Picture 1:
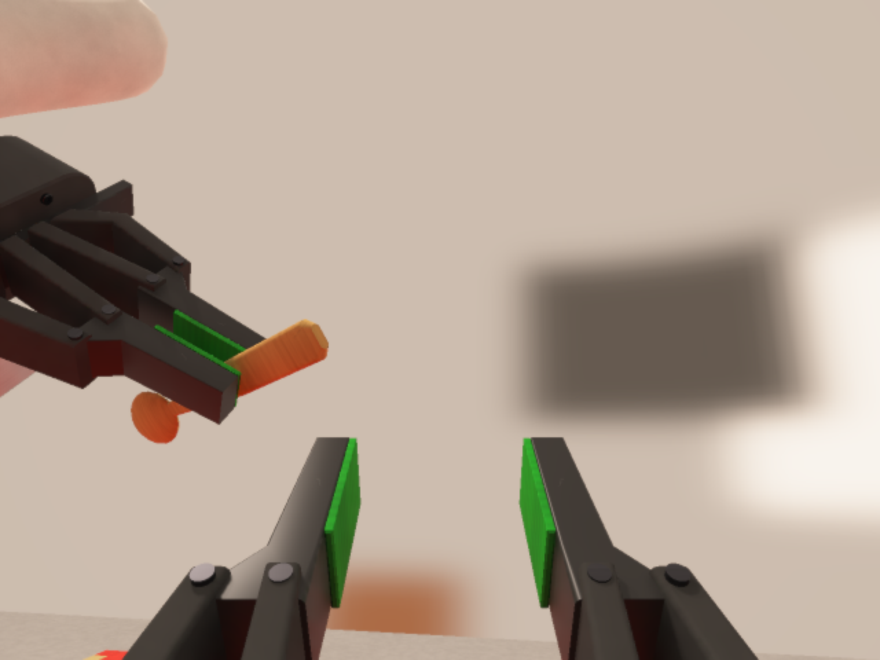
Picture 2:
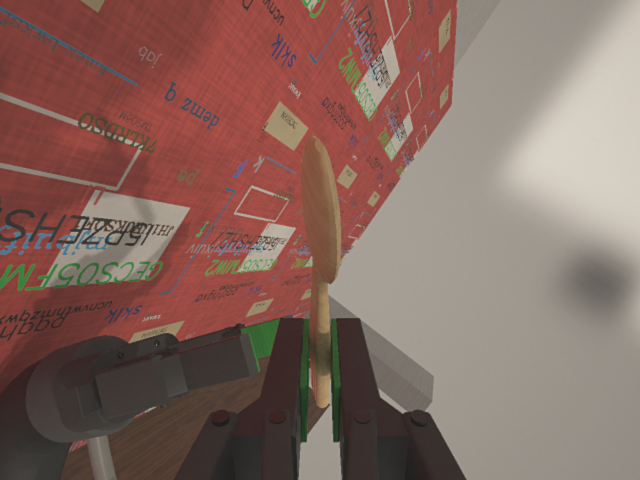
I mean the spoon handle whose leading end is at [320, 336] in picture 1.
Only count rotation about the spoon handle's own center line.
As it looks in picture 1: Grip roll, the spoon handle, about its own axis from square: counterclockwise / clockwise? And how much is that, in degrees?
15° clockwise

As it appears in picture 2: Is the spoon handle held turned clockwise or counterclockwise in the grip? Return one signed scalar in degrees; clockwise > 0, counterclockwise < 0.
-15

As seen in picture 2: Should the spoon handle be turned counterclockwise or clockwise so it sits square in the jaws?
clockwise

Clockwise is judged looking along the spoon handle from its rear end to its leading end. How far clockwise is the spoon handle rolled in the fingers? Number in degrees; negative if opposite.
-15
